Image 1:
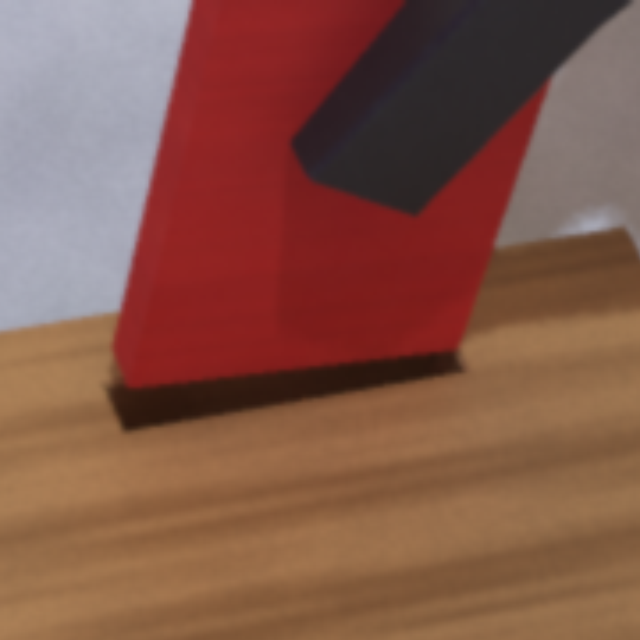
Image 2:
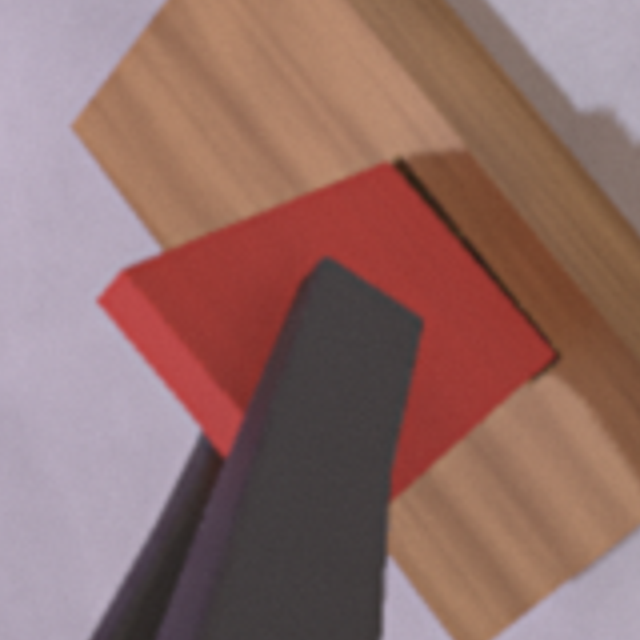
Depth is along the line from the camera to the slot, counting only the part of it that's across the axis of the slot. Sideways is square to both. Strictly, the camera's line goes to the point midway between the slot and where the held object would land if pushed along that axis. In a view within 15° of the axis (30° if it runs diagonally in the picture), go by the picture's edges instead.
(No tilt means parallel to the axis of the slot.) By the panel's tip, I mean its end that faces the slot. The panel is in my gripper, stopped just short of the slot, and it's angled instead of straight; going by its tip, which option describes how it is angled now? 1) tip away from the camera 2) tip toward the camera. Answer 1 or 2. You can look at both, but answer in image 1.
2

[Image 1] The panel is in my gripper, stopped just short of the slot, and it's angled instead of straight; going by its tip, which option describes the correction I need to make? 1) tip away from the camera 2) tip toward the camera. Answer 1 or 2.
1

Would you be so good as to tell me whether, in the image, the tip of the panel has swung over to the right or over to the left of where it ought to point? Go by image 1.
It has swung 4° over to the left.

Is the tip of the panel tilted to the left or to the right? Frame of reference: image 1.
The tip is tilted to the left.

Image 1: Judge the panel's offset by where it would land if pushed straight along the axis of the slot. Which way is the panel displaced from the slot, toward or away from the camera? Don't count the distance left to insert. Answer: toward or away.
away

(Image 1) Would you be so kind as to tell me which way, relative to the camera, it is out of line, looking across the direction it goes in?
Away from the camera

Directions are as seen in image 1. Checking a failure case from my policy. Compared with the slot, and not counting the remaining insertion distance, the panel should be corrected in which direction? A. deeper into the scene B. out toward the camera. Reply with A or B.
B
